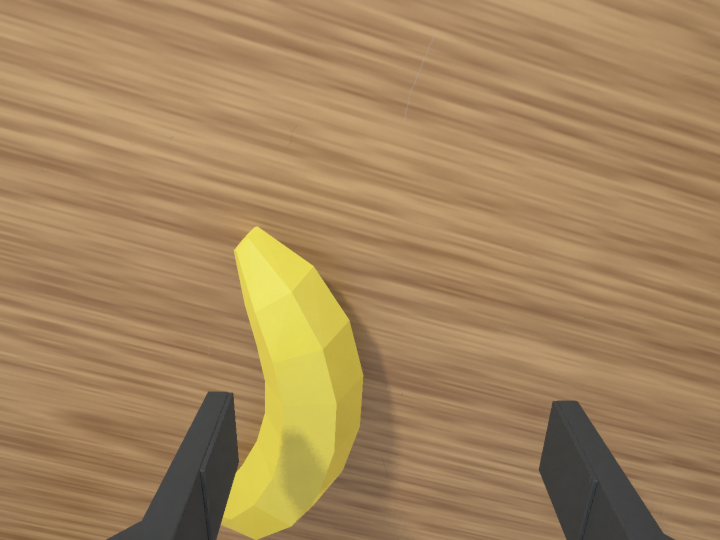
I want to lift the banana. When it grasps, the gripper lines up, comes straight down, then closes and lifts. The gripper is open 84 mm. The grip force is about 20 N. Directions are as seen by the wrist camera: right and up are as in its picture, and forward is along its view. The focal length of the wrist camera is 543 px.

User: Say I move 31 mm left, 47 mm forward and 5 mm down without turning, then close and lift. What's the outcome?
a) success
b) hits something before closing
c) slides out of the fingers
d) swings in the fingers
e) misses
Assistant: a

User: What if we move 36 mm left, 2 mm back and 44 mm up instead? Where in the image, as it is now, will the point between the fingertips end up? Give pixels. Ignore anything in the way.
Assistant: [256, 271]

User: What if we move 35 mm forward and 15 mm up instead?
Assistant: [385, 357]

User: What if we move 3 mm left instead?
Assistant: [380, 431]

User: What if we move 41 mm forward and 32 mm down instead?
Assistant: [384, 490]

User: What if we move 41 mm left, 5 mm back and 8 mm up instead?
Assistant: [235, 405]
